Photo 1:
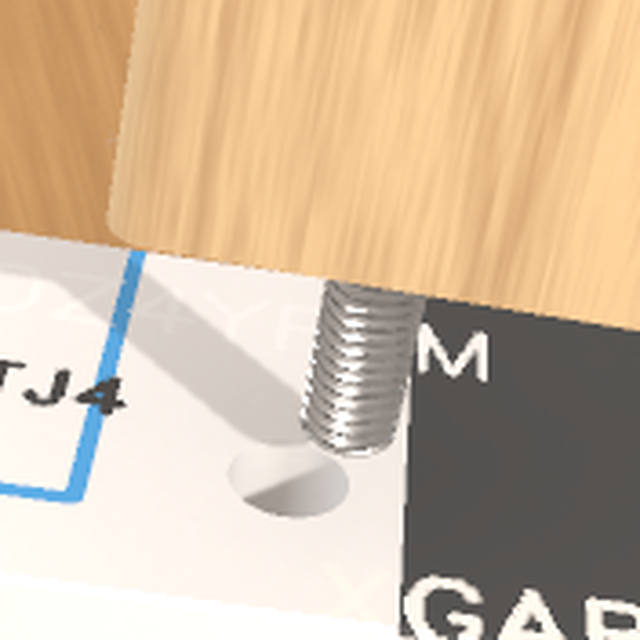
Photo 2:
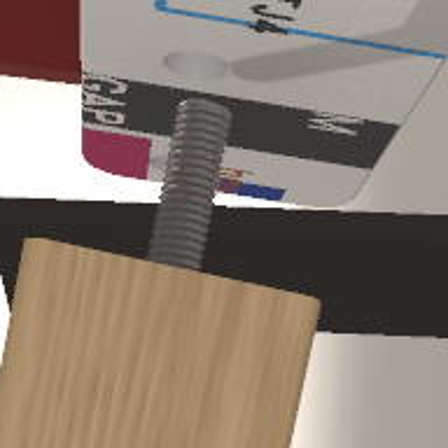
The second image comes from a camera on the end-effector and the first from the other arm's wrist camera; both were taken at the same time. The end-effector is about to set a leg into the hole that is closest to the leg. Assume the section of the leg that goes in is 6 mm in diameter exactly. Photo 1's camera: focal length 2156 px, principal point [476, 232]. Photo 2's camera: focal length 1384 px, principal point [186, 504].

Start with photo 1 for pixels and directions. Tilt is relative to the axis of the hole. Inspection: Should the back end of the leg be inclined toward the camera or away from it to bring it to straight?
The back end should be inclined 3° away from the camera.
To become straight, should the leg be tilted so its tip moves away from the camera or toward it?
It should be tilted so its tip moves toward the camera.
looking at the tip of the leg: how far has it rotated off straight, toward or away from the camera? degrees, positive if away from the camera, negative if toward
+3°
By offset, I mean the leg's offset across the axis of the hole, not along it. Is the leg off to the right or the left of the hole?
It's off to the right.
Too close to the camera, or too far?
Too far.
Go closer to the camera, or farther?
Closer.
